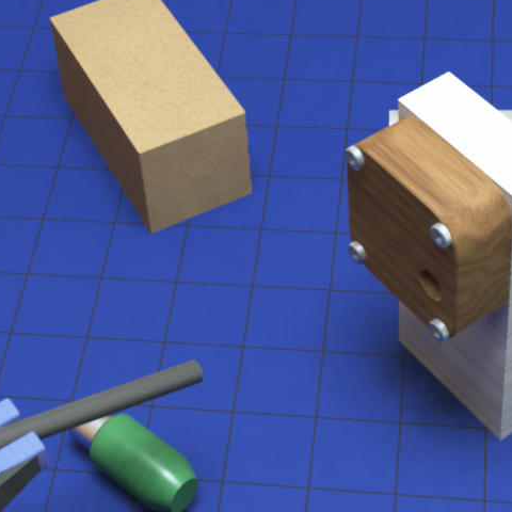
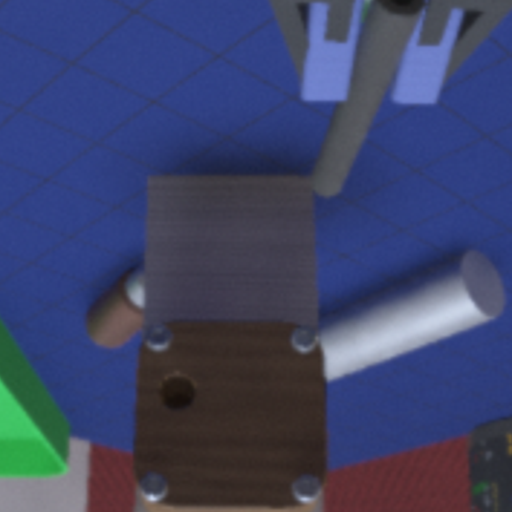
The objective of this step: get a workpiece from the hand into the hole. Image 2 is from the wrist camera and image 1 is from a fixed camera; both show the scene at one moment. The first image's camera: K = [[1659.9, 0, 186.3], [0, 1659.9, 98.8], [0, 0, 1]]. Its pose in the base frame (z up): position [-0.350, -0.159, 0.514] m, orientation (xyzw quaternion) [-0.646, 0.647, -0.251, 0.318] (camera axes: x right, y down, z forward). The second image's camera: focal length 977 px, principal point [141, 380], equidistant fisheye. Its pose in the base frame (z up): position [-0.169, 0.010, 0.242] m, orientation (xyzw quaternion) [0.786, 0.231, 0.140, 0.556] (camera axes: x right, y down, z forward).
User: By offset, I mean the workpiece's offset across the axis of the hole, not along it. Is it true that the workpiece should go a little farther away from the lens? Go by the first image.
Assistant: No
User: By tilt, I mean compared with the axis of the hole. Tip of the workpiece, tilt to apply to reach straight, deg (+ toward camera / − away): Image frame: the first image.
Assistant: 12°
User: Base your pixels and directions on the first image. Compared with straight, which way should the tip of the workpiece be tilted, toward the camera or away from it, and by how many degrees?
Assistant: Toward the camera, 12°
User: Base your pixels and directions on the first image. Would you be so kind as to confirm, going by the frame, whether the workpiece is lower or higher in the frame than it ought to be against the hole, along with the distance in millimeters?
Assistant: Higher, 12 mm
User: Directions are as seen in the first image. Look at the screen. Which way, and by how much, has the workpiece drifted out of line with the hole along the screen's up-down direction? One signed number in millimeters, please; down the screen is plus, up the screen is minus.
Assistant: -12 mm
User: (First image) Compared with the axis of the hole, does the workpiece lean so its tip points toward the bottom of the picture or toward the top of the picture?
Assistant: down
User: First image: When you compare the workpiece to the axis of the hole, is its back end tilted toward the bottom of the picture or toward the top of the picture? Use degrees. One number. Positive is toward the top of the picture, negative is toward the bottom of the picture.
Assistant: 9
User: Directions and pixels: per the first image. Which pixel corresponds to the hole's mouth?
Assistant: [430, 284]
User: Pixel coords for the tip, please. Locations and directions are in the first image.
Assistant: [196, 371]
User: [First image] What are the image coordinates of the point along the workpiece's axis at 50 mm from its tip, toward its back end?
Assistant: [44, 425]
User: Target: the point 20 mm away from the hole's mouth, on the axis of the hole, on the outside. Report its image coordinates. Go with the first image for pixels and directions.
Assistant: [373, 318]
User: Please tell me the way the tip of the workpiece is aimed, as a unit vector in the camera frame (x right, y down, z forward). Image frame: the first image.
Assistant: [0.83, -0.21, 0.51]
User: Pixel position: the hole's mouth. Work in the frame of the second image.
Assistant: [177, 391]
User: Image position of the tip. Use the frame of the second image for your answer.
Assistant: [326, 181]
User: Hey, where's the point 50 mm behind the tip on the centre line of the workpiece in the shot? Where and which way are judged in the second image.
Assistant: [362, 92]
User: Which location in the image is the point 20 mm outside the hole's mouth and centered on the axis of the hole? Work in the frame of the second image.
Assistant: [173, 363]
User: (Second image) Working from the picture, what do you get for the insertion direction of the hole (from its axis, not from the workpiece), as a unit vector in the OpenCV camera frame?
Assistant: [0.07, 0.34, 0.94]
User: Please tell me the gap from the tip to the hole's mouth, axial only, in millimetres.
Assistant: 59 mm
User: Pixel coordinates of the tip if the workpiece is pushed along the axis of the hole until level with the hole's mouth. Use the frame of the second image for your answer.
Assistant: [304, 300]
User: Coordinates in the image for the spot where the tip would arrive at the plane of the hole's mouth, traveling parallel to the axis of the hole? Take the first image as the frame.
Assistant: [359, 276]
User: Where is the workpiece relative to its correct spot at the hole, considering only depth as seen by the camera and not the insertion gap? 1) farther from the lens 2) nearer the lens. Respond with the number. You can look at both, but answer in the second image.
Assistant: 1
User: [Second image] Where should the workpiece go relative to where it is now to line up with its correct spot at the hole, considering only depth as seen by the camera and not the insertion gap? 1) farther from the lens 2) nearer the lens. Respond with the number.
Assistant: 2
